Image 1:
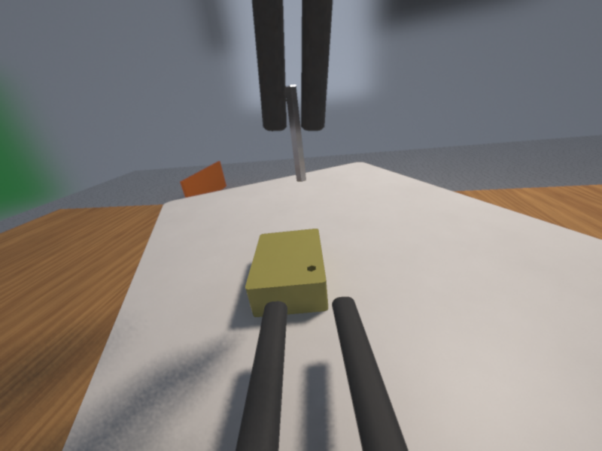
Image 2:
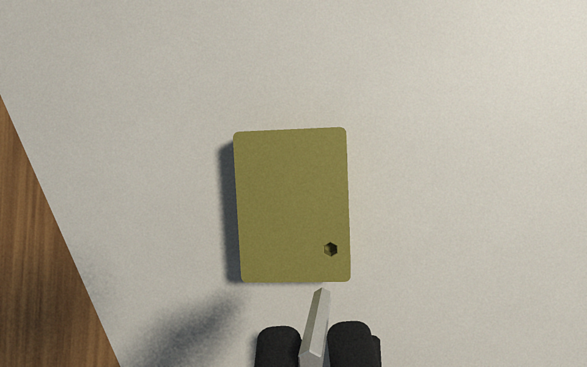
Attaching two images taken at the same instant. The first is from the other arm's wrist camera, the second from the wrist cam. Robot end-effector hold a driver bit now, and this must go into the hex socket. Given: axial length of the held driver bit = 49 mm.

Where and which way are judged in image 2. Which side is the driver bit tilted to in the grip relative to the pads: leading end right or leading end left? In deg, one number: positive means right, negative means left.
6.5
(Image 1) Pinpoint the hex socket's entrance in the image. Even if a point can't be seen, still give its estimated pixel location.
(311, 268)
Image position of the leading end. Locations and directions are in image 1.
(301, 180)
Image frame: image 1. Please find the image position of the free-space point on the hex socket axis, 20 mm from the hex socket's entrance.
(308, 244)
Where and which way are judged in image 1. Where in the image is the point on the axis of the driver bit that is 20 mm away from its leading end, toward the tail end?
(297, 145)
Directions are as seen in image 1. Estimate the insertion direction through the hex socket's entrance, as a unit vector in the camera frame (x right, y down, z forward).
[0.11, 0.88, 0.46]
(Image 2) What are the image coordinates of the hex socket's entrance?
(330, 249)
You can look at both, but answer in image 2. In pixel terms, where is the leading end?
(322, 296)
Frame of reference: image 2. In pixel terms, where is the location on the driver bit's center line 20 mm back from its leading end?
(318, 317)
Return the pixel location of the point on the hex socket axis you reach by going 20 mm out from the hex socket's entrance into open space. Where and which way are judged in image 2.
(328, 261)
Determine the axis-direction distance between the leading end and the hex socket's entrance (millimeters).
64.4
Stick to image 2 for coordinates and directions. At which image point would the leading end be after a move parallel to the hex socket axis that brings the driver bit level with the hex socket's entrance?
(330, 249)
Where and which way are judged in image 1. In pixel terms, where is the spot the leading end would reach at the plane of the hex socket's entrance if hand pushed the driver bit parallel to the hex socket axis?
(311, 268)
